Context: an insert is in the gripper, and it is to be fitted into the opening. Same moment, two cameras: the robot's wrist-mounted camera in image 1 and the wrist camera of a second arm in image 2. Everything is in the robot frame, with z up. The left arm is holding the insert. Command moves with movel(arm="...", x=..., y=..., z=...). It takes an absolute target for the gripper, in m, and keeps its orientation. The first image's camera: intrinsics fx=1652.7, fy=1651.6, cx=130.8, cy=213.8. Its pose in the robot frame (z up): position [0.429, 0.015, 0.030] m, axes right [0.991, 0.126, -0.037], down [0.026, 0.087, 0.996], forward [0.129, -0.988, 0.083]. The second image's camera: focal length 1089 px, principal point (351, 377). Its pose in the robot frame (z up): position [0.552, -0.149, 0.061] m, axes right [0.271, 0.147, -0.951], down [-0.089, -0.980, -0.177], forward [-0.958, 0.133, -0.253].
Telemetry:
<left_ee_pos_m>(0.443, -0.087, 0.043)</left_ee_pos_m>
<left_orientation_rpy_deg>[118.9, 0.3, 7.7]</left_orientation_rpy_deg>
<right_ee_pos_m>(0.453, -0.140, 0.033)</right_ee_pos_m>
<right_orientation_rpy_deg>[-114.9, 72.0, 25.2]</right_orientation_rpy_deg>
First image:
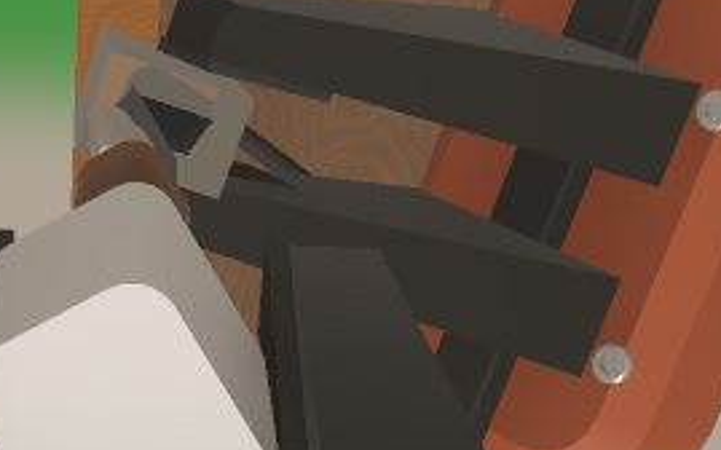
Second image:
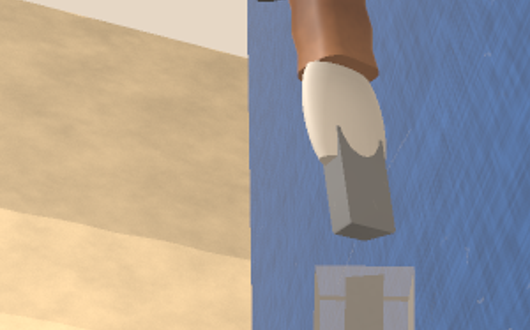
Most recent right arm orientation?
[-114.9, 72.0, 25.2]
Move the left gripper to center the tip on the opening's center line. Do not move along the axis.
movel(arm="left", x=0.446, y=-0.087, z=0.043)
